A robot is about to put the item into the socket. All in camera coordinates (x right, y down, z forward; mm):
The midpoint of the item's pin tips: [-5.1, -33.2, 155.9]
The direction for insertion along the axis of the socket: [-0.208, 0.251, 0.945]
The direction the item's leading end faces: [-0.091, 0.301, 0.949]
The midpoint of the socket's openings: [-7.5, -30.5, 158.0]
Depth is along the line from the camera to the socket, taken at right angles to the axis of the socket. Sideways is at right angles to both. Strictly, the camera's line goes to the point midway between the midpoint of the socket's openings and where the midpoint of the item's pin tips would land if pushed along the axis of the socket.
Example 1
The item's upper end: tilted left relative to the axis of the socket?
yes
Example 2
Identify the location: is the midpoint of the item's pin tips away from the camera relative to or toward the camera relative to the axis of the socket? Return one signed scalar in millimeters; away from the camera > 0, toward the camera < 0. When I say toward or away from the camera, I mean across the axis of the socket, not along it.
+3
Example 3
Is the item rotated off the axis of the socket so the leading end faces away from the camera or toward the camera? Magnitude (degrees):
0°
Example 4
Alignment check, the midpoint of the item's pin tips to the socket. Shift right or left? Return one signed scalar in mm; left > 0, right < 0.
+1
